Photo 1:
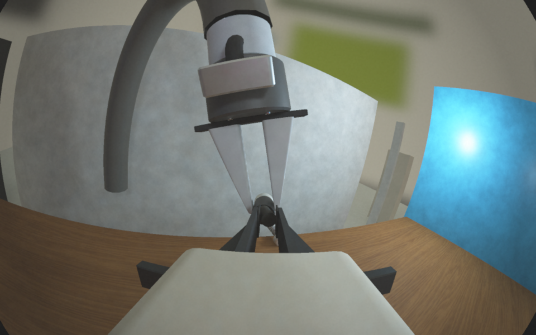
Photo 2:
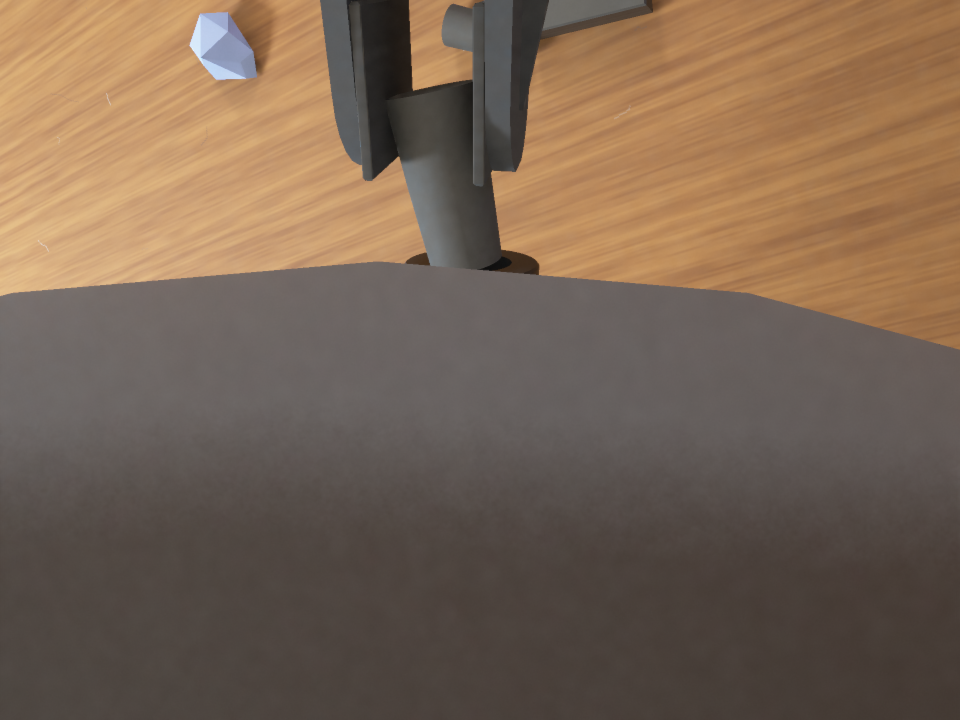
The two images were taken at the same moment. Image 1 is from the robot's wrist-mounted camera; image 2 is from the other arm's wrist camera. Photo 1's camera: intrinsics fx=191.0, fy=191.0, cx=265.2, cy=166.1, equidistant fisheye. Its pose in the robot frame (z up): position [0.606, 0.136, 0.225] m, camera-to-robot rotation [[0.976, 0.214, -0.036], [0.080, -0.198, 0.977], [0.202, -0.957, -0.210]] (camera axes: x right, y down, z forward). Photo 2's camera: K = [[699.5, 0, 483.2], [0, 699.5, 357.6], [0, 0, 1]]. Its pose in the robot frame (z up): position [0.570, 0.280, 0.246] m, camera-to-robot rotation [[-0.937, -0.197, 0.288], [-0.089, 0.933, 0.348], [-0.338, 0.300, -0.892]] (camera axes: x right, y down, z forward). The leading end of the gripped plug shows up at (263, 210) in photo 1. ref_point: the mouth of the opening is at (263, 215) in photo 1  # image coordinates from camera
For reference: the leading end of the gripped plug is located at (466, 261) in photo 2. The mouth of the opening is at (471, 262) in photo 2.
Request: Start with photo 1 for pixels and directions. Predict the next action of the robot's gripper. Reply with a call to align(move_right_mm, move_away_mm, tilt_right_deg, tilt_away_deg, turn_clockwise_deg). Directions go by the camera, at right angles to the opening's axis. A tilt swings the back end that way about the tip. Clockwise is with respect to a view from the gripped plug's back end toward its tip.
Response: align(0.1, 5.0, -10, 5, 0)
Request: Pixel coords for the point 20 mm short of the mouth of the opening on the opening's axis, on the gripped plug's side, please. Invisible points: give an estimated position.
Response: (263, 224)
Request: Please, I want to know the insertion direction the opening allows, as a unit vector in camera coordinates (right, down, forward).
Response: [-0.01, -0.17, 0.99]
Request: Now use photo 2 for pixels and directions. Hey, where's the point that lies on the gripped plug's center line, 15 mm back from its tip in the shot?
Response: (445, 164)
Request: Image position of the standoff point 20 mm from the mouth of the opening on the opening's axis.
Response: (470, 132)
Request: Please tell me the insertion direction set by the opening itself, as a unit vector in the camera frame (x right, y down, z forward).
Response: [0.00, 0.93, 0.36]
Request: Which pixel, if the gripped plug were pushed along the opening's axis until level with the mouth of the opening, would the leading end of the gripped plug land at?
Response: (466, 269)
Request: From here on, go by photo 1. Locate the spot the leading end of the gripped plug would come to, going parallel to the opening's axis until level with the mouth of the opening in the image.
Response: (263, 210)
